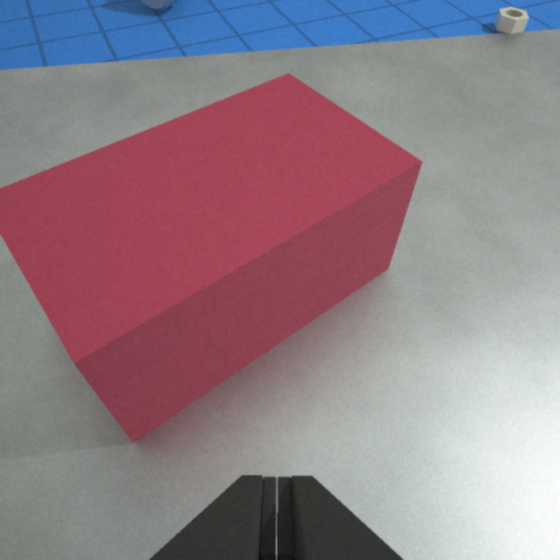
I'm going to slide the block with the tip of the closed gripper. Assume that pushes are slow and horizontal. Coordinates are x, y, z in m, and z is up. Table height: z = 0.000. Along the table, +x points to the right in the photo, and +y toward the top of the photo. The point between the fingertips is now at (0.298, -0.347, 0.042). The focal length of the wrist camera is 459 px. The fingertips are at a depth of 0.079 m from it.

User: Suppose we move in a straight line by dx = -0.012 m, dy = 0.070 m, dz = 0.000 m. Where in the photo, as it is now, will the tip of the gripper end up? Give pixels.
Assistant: (233, 227)

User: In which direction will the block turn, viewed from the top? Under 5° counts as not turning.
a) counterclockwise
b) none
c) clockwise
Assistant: b

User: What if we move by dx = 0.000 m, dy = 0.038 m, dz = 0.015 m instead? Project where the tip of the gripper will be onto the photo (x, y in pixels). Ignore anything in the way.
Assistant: (277, 294)

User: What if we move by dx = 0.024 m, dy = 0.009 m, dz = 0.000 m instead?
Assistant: (406, 471)

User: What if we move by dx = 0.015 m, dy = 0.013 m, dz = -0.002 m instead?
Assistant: (354, 450)

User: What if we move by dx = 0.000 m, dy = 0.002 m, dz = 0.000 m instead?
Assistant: (276, 513)

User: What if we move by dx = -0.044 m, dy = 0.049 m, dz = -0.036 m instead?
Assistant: (127, 362)
